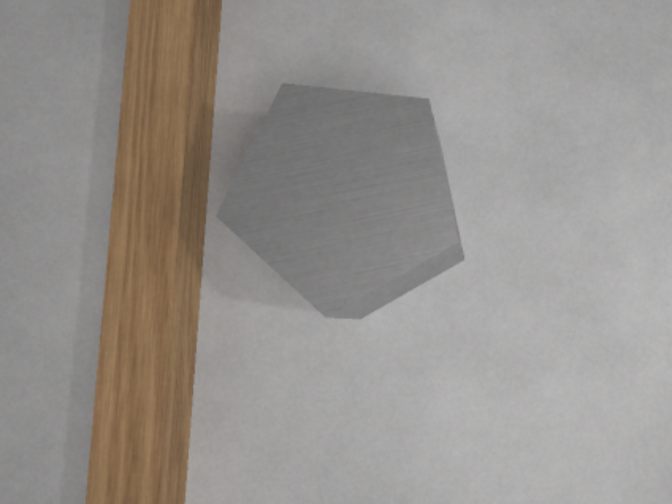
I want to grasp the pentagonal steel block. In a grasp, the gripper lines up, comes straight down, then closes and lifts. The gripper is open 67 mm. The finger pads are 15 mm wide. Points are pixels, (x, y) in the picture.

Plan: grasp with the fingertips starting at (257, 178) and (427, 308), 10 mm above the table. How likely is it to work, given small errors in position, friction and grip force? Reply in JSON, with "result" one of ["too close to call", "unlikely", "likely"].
{"result": "too close to call"}
